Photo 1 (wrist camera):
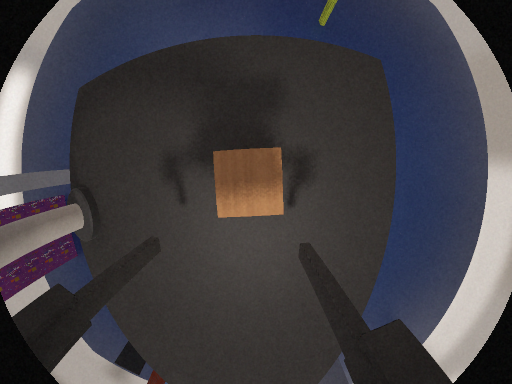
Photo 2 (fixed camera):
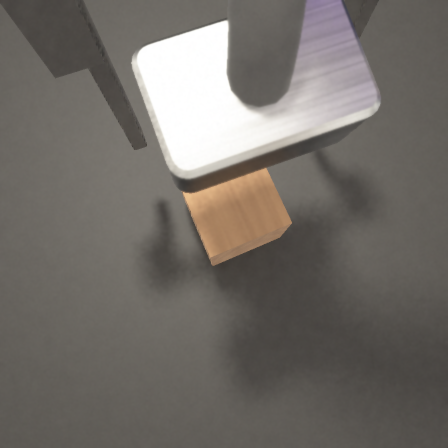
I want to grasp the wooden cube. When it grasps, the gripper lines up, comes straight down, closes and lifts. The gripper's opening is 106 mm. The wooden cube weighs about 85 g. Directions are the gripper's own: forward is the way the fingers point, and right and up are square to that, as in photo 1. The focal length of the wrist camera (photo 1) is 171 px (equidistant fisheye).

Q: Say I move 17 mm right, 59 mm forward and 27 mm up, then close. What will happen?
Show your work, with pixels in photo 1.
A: Open fingertips: (199, 198) and (302, 199)
Their height above the table: 13 mm
Way in: clear.
The fingers overlap it by 39 mm from their tips.
Width at the pads: 52 mm
Once gripped, the pads press on it head-on.
Weight: about 85 g
Center of mass: (249, 180), 22 mm horizontally from the middle of where it's gripped
The pads can hold that.
Answer: It's held firmly, and lifts cleanly.

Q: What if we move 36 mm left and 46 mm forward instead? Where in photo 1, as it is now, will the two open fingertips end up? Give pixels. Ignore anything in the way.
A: (153, 223) and (250, 229)

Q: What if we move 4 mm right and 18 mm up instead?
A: (161, 222) and (305, 226)

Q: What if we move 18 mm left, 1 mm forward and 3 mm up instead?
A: (143, 237) and (274, 246)

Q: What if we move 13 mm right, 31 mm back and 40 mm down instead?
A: (168, 311) and (319, 316)

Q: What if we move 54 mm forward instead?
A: (184, 223) and (286, 226)

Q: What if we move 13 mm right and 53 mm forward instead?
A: (196, 224) and (298, 226)

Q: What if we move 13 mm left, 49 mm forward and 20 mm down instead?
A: (174, 241) and (272, 246)

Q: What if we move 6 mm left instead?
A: (154, 243) and (290, 250)
